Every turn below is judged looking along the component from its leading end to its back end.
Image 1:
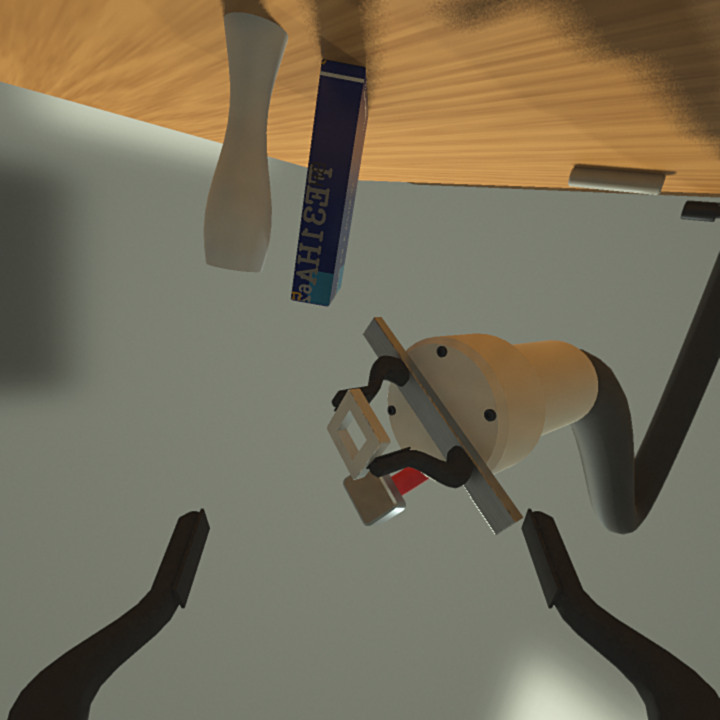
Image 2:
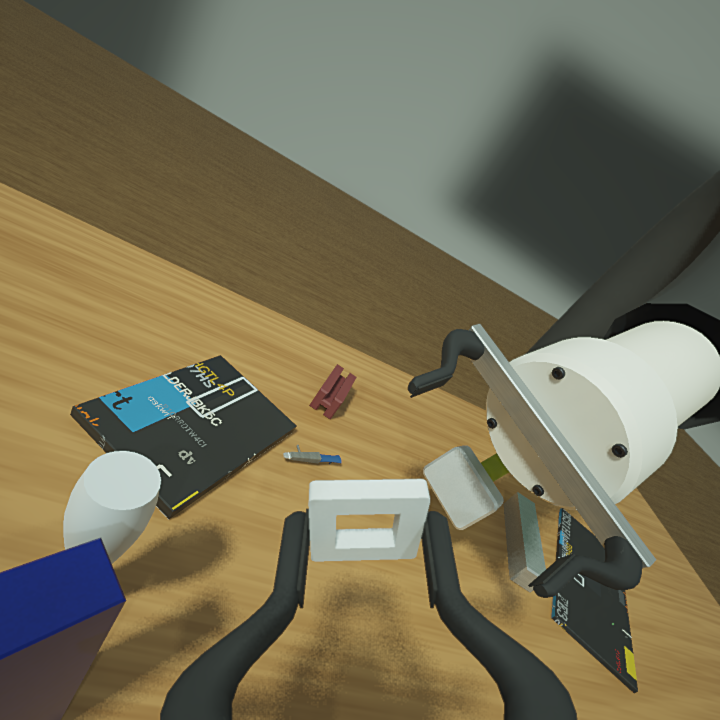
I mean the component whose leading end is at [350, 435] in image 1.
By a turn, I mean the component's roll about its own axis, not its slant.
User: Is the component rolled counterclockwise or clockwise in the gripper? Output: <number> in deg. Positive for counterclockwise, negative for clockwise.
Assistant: +3
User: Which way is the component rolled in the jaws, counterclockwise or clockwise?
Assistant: Counterclockwise
